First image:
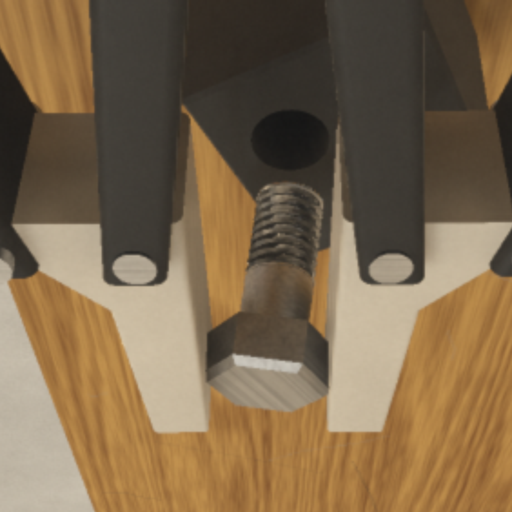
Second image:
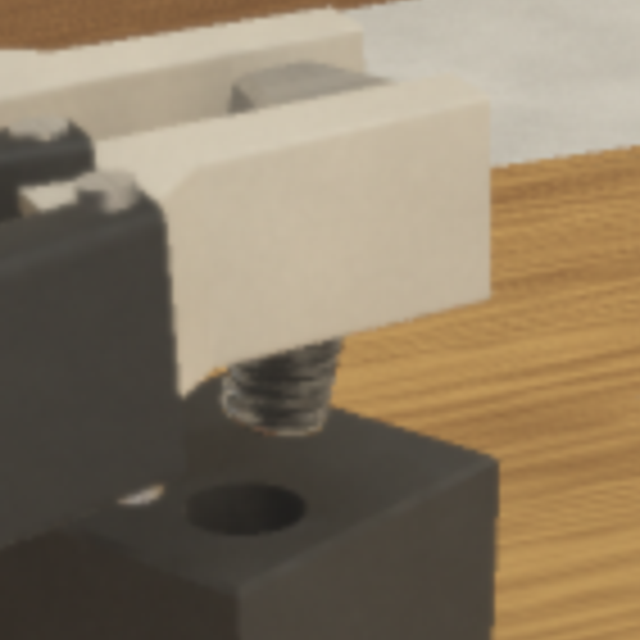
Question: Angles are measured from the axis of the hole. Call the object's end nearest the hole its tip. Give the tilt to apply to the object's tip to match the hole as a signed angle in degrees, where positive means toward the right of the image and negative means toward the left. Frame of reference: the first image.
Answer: -7°

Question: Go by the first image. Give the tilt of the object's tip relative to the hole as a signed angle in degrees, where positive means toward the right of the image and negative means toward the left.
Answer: +7°

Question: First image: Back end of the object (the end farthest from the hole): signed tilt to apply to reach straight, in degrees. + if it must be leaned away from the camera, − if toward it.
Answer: -9°

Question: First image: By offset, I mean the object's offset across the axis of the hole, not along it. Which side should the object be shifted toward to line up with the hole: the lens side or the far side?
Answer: the lens side
